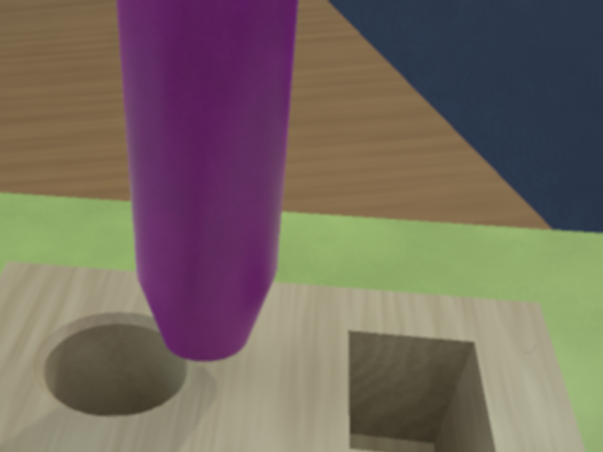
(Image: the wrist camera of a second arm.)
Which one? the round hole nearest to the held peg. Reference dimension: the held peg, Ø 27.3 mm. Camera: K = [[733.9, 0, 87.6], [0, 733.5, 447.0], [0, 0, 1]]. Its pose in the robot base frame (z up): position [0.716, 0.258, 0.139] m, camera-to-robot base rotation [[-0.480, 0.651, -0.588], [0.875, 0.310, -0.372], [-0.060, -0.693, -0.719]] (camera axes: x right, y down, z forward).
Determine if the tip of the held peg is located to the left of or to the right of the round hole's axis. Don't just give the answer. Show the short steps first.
Leading end at (205, 335), round hole at (114, 360)
Gap along the axis ≈ 8.0 mm
Pushed straight in, it lands at (203, 365)
Its miss has a component of 88.8 px to the right
Scale that way ≈ 4.54 px/mm
Offset = 88.8 / 4.54 = 19.6 mm
Answer: right
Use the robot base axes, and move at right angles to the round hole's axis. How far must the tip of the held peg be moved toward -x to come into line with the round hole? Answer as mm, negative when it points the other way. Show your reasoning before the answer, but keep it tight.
Move to the right ≈ -19.6 mm, along [-0.41, 0.91, 0.00]
Move further from the camera ≈ 1.5 mm, along [-0.91, -0.41, 0.00]
x: -19.6 × -0.41 + 1.5 × -0.91 = 6.7 mm
Answer: -6.7
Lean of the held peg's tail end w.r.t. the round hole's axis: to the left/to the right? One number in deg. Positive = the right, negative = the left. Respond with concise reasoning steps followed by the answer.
Leading end at (205, 335)
50 mm back along its center line: (206, 87)
If it were straight, that would be at (222, 89)
The difference has a component of 16.3 px to the left
At about 6.19 px/mm, that's 16.3 / 6.19 = 2.6 mm
Its tail end leans asin(2.6 / 50) = 3° that way, so its leading end points to the right
Answer: -3
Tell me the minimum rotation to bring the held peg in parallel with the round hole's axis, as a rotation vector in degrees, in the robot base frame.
[-3, 0, 0]
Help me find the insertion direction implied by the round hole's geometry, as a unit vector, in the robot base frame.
[0.00, 0.00, -1.00]
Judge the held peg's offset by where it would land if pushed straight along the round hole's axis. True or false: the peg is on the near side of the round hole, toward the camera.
True
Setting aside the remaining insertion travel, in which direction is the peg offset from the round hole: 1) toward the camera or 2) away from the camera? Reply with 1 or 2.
1
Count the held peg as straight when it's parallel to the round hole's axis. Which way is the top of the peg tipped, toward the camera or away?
away
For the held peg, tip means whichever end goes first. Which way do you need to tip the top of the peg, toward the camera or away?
toward
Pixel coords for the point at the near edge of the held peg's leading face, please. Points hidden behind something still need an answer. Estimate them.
(207, 361)
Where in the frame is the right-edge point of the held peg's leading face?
(248, 334)
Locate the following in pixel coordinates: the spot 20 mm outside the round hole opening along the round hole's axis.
(111, 284)
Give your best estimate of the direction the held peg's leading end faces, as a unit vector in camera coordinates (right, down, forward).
[0.11, 0.71, 0.69]
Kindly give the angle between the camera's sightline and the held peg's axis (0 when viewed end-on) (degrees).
54 degrees
